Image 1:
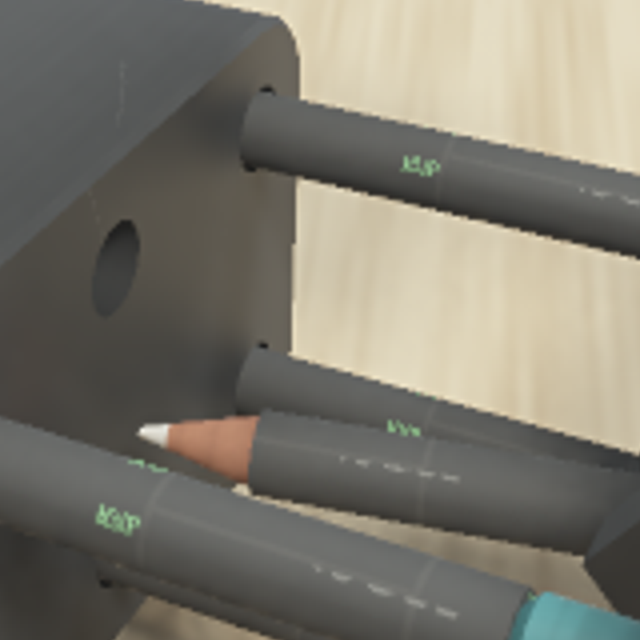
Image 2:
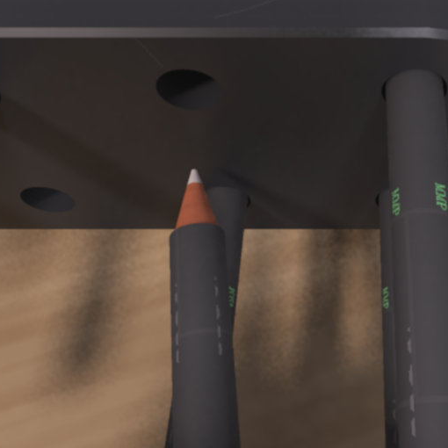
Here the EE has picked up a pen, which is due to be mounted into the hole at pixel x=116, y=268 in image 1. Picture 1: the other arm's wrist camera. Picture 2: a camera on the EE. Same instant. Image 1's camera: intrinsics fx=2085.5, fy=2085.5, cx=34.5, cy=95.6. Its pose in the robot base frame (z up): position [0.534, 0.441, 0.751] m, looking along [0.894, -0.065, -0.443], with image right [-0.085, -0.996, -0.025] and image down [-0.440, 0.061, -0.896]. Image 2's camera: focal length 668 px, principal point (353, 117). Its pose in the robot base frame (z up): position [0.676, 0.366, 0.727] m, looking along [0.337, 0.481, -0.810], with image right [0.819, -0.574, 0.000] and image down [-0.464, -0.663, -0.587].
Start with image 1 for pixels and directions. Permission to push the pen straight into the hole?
No. Swing the pen's tail end 7 deg down in the image and 8 deg toward the camera, pivoting on its leading end. Move the pen 13.1 mm up in the image and 7.5 mm toward the camera. Then push it straight in.
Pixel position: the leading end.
(140, 431)
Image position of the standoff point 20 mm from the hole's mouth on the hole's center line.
(329, 326)
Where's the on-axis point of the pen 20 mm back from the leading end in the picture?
(362, 471)
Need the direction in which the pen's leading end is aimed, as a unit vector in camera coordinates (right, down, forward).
[-0.94, -0.12, 0.32]
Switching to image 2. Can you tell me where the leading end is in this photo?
(194, 170)
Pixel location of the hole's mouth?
(189, 90)
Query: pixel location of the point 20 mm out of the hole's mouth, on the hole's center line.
(164, 227)
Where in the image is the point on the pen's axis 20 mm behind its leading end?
(200, 299)
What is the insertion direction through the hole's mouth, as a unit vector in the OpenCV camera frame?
[0.00, -0.81, 0.59]
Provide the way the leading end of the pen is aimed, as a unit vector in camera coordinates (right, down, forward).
[-0.18, -0.79, 0.59]
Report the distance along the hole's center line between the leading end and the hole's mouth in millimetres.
3.3 mm
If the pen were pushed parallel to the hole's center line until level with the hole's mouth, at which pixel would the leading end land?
(197, 152)
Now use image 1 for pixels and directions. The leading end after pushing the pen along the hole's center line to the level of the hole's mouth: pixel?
(107, 421)
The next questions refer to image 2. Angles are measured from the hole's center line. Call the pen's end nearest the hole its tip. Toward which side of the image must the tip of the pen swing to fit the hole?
Right
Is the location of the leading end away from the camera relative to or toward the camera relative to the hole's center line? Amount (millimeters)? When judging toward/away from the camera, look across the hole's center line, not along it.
Away, 14.9 mm
